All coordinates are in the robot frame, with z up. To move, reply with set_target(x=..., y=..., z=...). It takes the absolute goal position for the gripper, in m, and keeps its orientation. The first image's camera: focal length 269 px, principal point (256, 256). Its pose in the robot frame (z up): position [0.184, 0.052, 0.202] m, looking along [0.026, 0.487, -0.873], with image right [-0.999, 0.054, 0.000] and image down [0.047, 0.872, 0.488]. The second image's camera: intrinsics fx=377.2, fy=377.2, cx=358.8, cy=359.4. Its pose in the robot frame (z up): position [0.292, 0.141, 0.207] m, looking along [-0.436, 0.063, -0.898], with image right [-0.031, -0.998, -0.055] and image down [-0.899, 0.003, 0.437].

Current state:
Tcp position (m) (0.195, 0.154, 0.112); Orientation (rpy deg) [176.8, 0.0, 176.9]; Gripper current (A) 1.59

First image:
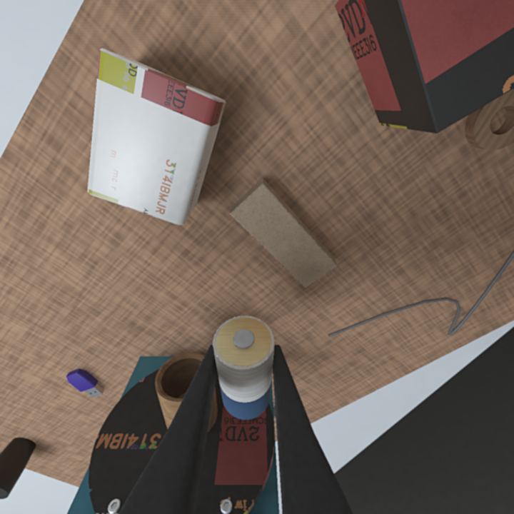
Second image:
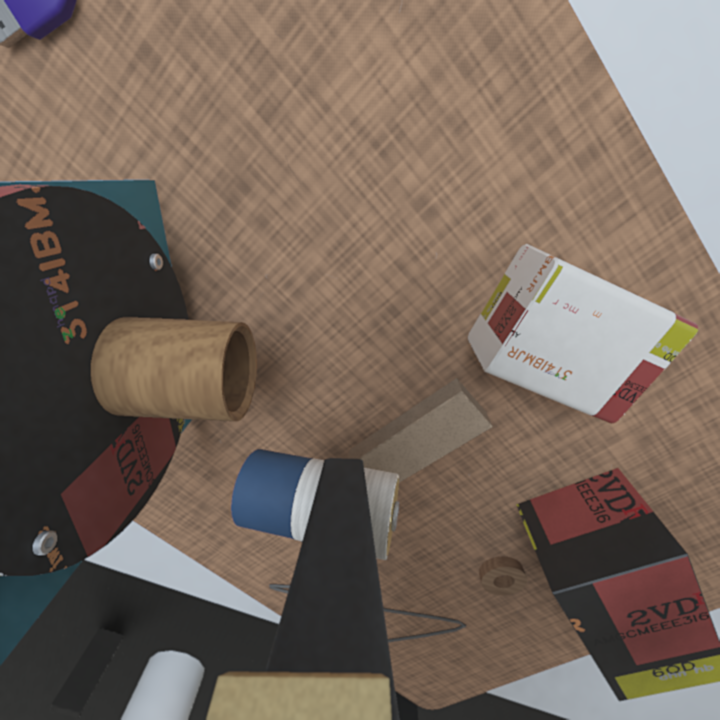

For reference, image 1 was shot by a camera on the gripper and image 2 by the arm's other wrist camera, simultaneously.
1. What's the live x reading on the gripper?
0.195 m

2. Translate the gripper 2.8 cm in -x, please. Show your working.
Now at (0.195, 0.154, 0.112)
Move by (-0.028, 0.000, 0.000)
x: 0.195 - 0.028 = 0.167
y: 0.154 + 0.000 = 0.154
z: 0.112 + 0.000 = 0.112
=> set_target(x=0.167, y=0.154, z=0.112)

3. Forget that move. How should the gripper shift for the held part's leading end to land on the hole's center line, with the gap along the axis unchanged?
set_target(x=0.232, y=0.152, z=0.098)
